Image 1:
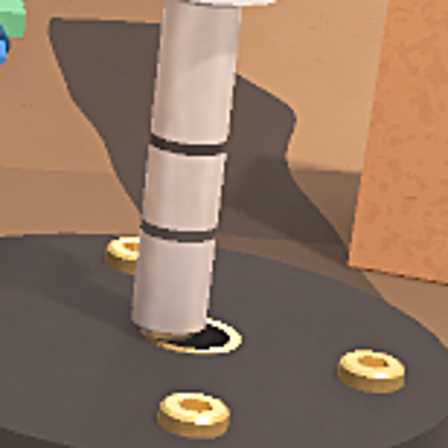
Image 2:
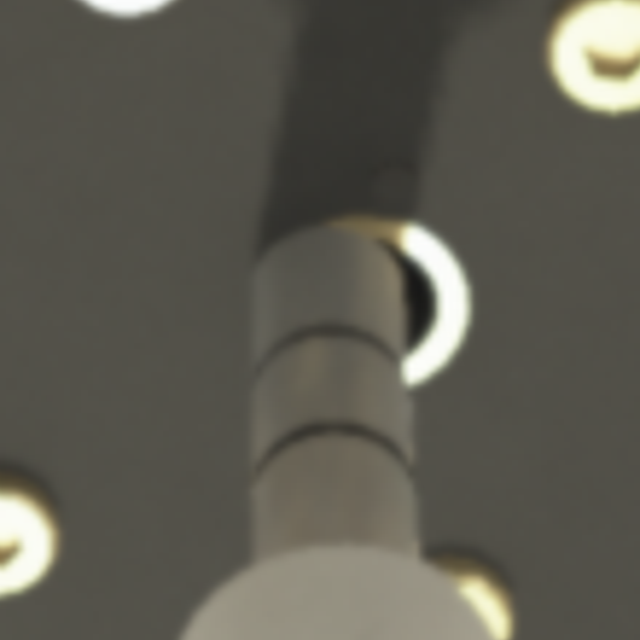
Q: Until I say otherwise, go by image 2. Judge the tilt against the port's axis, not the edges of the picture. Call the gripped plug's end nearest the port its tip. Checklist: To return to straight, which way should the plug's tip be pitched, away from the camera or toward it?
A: The tip should be pitched 2° toward the camera.
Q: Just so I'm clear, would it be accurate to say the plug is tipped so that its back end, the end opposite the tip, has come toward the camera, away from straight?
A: Yes
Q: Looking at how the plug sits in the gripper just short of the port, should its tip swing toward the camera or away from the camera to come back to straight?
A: Its tip should swing 2° toward the camera.
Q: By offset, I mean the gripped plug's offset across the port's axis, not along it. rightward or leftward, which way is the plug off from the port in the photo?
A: leftward
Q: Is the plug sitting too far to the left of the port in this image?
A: Yes
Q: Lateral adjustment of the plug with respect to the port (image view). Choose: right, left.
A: Right
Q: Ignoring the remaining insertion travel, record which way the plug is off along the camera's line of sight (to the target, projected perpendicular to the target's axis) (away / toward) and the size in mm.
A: Toward, 1.4 mm
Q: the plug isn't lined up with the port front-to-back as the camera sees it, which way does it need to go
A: back, away from the camera
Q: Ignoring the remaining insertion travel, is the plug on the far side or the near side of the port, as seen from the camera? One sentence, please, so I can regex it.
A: It is on the near side.
